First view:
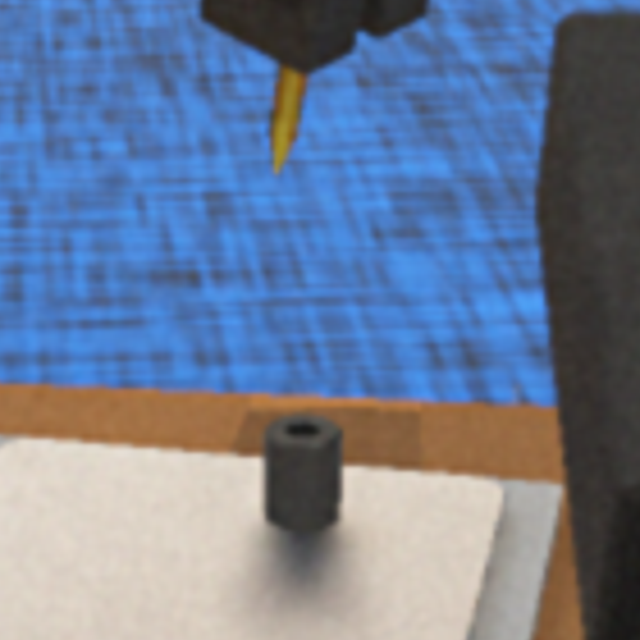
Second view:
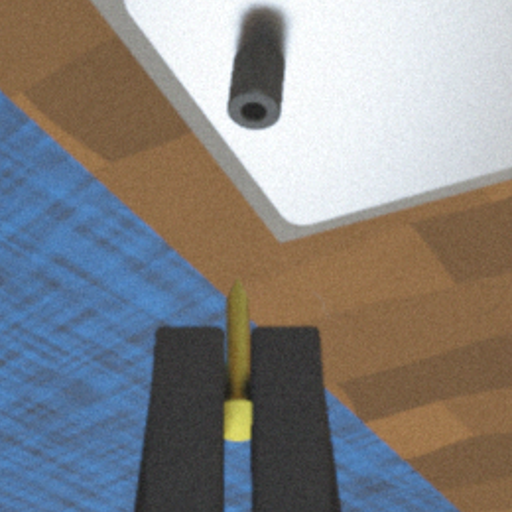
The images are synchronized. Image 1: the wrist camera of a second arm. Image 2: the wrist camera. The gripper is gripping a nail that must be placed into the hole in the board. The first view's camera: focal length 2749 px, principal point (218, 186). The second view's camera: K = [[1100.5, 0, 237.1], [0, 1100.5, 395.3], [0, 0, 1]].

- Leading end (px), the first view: (276, 172)
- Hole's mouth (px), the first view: (303, 429)
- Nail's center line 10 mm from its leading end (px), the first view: (288, 97)
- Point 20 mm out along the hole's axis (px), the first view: (304, 270)
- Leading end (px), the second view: (237, 279)
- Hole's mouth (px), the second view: (253, 112)
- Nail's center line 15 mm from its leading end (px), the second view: (237, 345)
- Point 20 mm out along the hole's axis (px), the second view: (243, 206)
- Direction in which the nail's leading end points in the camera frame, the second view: [0.00, -0.71, 0.71]
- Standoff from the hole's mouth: 31.1 mm
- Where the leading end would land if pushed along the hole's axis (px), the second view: (254, 130)
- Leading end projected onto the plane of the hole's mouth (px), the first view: (276, 420)

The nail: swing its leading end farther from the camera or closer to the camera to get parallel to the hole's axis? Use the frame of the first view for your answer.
Closer

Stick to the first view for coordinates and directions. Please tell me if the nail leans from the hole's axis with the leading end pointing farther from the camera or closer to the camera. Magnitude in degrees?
13° farther

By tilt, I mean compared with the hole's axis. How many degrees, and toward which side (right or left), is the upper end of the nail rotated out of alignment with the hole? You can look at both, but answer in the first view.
8° to the right

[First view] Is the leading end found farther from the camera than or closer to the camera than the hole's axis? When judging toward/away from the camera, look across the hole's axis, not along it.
Farther

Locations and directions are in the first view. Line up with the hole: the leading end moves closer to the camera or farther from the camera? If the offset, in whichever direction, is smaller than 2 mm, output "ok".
Closer

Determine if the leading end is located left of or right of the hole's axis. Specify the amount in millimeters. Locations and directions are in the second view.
0.4 mm right

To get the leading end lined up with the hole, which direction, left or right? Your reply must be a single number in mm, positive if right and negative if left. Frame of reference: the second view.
-0.4
